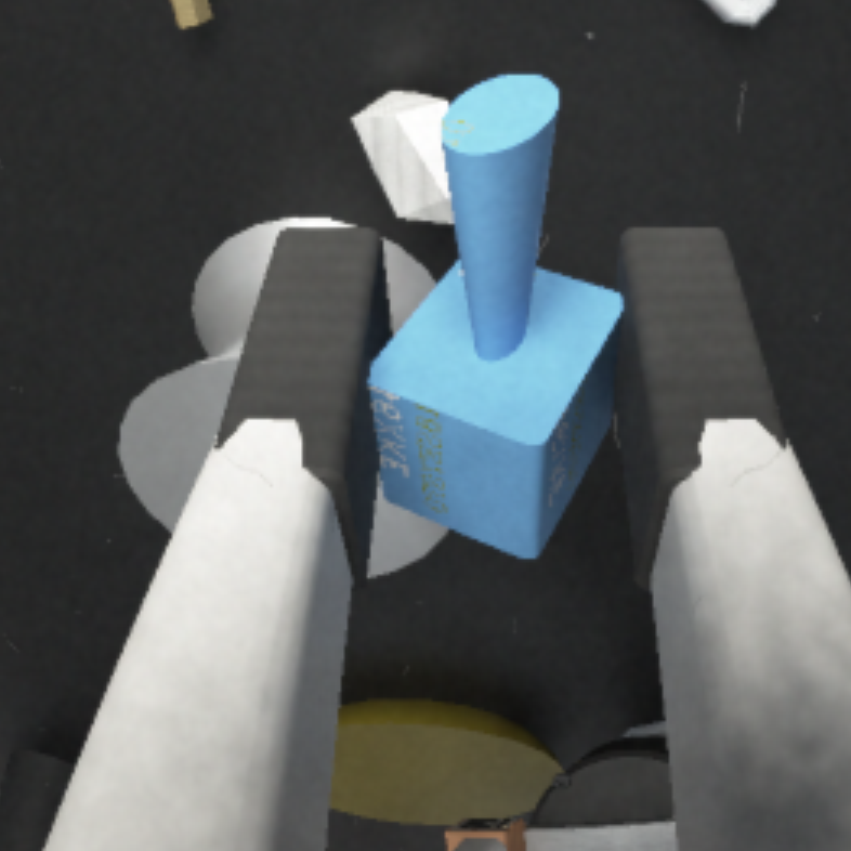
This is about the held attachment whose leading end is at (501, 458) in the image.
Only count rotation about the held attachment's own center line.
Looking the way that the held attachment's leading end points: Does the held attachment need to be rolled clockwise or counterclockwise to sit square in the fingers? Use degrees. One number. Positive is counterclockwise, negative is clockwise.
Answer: 26
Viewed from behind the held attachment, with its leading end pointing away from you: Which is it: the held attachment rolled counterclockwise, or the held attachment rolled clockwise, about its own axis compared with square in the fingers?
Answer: clockwise
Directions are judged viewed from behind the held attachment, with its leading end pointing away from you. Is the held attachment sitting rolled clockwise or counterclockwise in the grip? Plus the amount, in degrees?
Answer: clockwise, 26°
